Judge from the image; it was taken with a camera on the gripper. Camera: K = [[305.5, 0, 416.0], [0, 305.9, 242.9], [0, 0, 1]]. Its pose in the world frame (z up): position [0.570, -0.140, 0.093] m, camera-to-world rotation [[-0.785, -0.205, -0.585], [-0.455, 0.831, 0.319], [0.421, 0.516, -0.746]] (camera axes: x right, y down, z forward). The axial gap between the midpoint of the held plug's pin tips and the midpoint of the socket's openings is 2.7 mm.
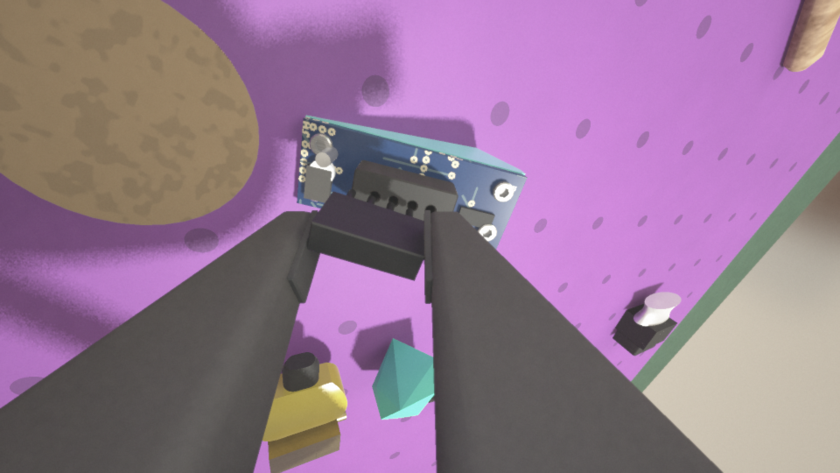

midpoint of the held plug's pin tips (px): [381, 202]
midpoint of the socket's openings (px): [402, 203]
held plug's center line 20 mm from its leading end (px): [369, 241]
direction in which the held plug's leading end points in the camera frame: [0.02, -0.50, 0.87]
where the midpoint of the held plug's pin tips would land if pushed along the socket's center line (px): [382, 198]
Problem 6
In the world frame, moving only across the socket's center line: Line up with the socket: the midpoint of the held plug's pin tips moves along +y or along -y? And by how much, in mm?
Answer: -y, 1 mm
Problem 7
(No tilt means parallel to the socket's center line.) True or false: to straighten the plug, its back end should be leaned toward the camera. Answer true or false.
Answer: true
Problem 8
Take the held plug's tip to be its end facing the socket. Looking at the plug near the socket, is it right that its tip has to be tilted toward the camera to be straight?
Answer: No
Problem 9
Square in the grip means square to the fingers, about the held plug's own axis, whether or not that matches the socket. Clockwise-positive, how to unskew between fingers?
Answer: -19°
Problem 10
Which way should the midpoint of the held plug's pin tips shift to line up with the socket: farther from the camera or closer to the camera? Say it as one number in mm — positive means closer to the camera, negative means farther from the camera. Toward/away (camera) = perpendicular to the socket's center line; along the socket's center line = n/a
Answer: 0
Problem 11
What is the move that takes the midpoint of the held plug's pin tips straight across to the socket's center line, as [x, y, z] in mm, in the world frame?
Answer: [-4.8, -1.2, 2.4]
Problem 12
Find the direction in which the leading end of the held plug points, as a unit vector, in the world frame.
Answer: [-0.42, -0.15, -0.90]
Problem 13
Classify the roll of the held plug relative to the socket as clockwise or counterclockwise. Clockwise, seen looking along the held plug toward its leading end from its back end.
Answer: clockwise
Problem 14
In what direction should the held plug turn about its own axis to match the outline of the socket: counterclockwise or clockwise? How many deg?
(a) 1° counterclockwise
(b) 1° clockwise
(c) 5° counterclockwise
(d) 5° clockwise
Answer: c
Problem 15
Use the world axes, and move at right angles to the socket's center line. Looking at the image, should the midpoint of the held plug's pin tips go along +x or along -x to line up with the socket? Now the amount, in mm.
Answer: -x, 5 mm
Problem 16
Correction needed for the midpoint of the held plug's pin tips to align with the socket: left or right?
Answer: right
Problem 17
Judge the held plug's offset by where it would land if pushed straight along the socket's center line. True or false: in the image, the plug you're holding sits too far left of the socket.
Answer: True
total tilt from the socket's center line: 2°
